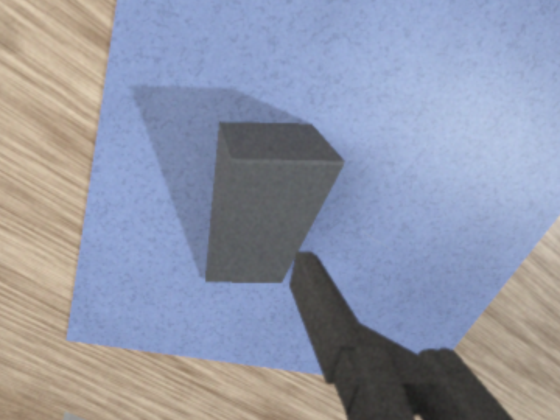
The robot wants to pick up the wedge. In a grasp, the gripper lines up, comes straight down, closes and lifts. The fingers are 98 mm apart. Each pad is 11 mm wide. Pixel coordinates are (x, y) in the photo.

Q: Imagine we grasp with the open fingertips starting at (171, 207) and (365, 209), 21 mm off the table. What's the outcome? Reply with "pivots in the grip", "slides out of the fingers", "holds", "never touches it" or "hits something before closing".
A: holds
